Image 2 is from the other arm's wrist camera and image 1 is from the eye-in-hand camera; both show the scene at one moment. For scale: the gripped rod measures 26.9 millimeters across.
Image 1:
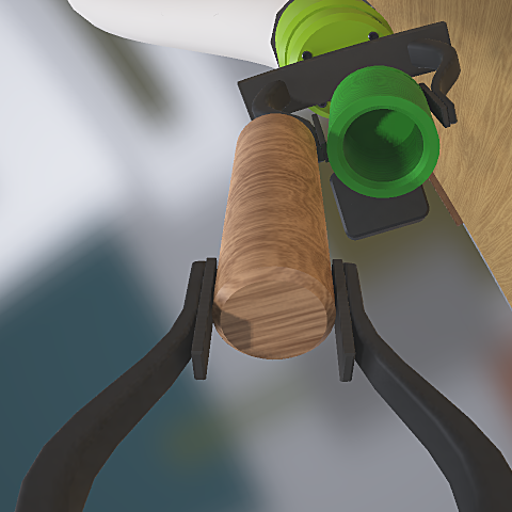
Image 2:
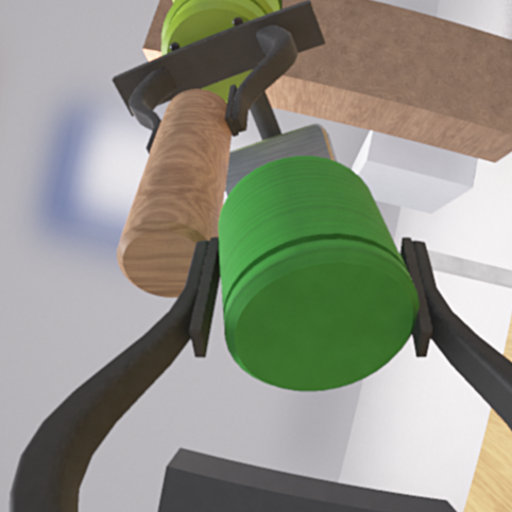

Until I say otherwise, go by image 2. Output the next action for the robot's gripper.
Swing the gripped rod's back end 6 deg left, pivoting on its tip. Shift the gripped rod 34.4 mm right and 12.6 mm toward the camera. Then push it straight in.
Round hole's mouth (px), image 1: (383, 148)
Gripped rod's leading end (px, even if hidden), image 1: (276, 148)
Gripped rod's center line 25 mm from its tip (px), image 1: (275, 182)
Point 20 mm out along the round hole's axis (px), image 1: (386, 175)
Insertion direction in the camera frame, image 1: [0.11, -0.63, 0.77]
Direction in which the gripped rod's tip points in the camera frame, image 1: [0.00, -0.63, 0.78]
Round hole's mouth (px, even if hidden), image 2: (298, 226)
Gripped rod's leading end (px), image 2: (165, 265)
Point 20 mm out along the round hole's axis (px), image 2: (288, 185)
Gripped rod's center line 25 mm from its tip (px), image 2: (177, 211)
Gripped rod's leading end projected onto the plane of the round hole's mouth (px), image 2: (164, 277)
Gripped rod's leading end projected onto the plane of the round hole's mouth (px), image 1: (277, 142)
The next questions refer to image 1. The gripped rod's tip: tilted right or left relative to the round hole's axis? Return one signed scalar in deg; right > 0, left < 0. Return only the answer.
-6
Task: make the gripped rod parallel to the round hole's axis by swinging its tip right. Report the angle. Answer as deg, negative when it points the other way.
6
